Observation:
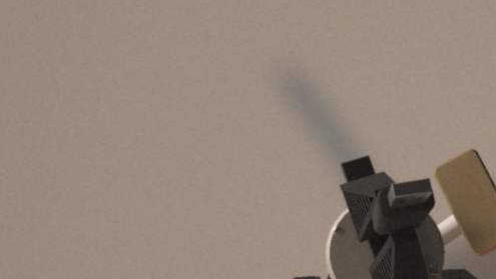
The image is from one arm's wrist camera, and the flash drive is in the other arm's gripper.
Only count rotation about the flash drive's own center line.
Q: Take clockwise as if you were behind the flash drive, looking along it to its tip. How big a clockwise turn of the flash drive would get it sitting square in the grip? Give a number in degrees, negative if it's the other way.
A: 8

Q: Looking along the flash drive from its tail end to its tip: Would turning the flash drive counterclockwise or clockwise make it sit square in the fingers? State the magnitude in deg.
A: 8° clockwise

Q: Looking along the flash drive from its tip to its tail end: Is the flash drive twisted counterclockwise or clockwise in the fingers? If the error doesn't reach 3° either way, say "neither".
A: clockwise
